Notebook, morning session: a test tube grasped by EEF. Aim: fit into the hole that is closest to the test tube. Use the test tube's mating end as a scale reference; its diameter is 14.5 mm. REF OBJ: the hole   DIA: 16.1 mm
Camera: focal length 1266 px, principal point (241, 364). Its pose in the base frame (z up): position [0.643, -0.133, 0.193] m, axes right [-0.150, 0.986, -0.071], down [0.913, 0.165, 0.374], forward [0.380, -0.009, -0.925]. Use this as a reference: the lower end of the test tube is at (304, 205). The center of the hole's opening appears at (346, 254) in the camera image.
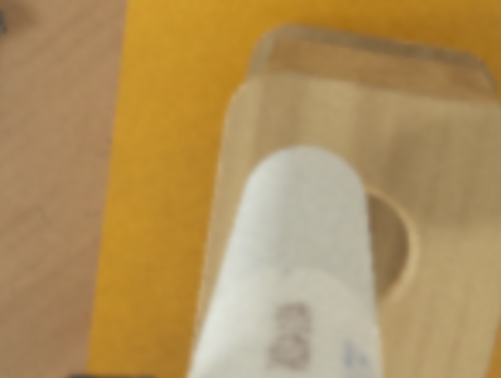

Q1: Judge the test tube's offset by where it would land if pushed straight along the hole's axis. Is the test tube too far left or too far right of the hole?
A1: left
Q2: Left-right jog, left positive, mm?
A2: -5.3 mm
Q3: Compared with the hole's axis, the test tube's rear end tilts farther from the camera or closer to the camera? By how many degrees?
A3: Closer, 0.8°
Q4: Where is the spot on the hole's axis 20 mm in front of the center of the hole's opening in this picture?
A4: (347, 306)
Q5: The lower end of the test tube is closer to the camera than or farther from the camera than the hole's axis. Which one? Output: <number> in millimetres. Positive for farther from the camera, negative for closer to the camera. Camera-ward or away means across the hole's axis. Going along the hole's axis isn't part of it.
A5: -8.0
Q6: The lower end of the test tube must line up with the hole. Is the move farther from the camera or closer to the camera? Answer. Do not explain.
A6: Farther
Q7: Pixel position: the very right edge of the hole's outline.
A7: (410, 255)
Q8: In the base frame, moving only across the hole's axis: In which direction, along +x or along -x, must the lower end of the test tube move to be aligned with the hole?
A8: +x
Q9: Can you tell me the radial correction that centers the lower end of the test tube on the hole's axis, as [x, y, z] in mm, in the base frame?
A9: [7.2, 6.4, 0.0]
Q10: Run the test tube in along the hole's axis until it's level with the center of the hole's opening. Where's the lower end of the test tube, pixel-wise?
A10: (306, 190)
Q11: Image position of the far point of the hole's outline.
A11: (344, 314)
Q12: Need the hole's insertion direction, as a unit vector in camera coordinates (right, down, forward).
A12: [0.07, -0.37, 0.92]
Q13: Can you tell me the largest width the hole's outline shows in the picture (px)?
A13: 128 px
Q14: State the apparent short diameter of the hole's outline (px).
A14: 122 px
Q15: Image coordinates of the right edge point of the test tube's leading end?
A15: (359, 207)
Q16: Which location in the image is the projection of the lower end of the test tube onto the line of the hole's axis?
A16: (346, 272)
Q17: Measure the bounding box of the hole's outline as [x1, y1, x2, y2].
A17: [282, 191, 410, 314]
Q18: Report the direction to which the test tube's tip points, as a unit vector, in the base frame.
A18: [0.01, 0.00, -1.00]
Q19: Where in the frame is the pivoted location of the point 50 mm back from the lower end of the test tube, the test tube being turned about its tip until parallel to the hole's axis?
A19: (289, 364)
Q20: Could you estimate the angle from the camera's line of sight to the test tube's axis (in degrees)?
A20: 14.1°
